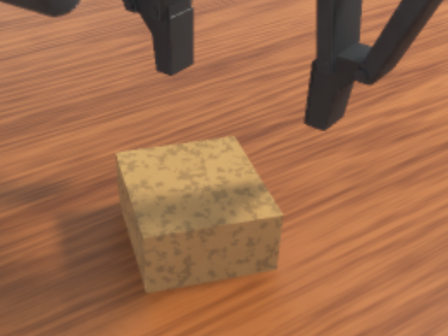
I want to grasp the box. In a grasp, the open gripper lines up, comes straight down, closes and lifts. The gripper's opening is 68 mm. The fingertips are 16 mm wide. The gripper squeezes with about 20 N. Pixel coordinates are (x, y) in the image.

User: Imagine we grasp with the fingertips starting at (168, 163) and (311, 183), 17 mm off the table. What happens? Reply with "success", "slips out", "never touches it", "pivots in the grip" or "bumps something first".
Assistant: bumps something first
